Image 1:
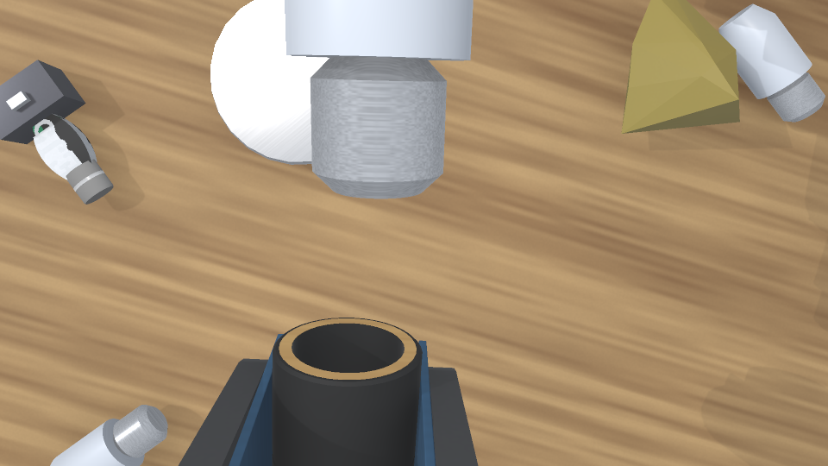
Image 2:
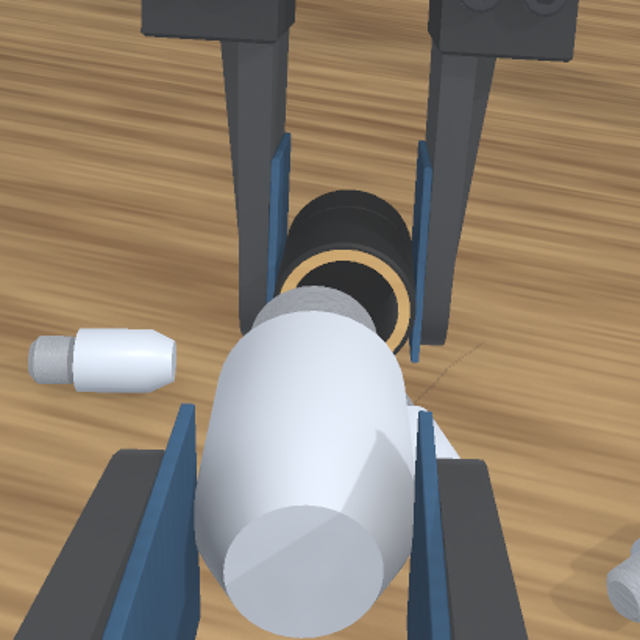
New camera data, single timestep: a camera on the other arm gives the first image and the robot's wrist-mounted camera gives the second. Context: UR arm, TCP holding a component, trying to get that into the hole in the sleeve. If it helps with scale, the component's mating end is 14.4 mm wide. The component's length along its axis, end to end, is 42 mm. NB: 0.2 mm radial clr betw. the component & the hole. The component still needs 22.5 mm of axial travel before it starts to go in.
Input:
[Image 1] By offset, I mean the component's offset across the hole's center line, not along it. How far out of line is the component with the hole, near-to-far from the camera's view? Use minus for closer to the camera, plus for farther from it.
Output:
-7.0 mm
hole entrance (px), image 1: (348, 346)
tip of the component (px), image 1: (378, 189)
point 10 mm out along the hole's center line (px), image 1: (351, 274)
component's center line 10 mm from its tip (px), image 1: (378, 97)
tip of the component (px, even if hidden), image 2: (314, 336)
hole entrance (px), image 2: (344, 311)
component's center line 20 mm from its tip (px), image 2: (310, 426)
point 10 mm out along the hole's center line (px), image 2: (341, 343)
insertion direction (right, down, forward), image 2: [-0.01, -0.34, 0.94]
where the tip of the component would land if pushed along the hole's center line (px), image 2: (323, 263)
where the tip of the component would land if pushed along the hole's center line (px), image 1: (369, 372)
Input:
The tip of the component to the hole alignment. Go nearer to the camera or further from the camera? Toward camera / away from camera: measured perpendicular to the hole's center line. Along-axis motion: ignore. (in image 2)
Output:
further
